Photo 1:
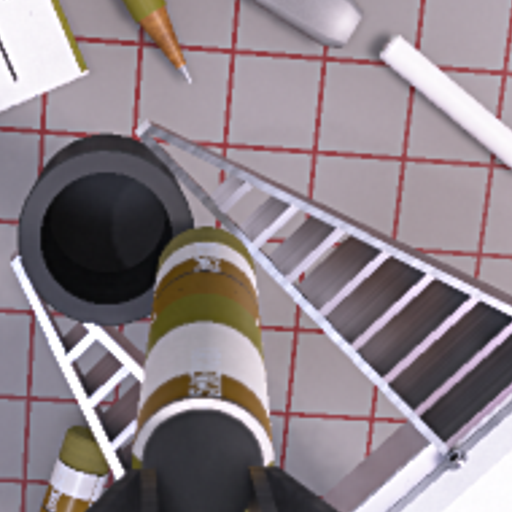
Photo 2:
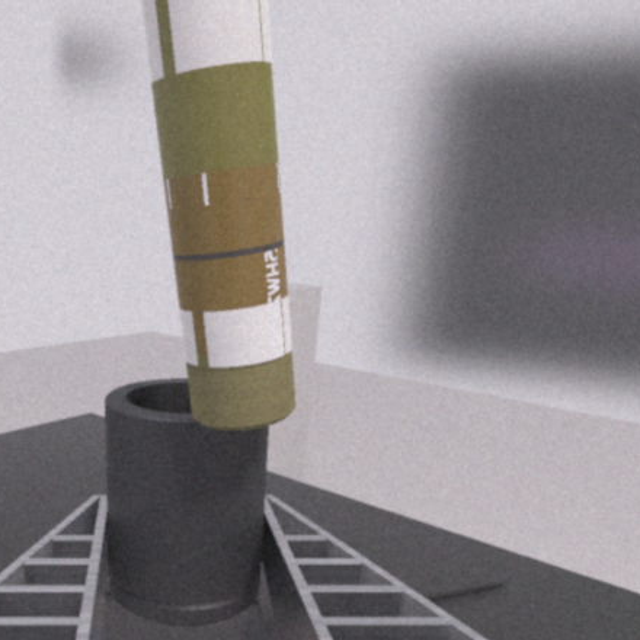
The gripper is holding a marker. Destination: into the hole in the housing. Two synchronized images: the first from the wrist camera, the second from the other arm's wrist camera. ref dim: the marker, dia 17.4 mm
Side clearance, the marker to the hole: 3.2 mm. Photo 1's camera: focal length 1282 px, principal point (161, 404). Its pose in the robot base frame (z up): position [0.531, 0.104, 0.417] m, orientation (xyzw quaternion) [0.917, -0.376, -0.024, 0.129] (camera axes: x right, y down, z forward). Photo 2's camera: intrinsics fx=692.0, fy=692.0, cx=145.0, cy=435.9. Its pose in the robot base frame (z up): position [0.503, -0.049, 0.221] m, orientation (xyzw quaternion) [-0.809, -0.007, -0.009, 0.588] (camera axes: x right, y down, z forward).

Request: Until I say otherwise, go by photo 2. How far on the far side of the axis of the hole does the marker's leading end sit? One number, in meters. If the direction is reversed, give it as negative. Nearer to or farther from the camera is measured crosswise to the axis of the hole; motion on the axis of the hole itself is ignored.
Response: -0.0156
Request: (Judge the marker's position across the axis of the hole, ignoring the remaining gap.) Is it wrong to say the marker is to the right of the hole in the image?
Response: No
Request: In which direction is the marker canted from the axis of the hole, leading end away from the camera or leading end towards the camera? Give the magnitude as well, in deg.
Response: 3° away
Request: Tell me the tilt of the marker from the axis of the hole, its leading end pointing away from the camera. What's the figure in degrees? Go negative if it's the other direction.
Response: 3
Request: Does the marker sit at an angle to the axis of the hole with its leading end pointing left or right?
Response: right
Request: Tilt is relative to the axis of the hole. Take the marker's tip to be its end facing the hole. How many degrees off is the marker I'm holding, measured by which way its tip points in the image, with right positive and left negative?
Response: 8°
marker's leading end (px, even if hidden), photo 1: (206, 272)
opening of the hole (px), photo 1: (106, 239)
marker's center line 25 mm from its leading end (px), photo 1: (205, 317)
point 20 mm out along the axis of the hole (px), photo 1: (106, 257)
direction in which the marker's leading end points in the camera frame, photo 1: [0.04, -0.39, 0.92]
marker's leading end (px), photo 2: (243, 414)
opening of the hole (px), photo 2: (187, 396)
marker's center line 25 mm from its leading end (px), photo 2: (229, 265)
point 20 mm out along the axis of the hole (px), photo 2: (189, 291)
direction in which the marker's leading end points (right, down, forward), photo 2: [0.14, 0.93, 0.34]
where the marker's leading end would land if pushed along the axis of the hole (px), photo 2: (243, 421)
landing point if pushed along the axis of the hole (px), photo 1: (205, 271)
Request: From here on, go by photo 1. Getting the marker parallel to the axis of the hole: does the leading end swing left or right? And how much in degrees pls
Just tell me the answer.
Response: 4° left
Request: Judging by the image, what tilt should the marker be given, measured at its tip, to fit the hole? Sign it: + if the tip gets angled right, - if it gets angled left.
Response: -4°
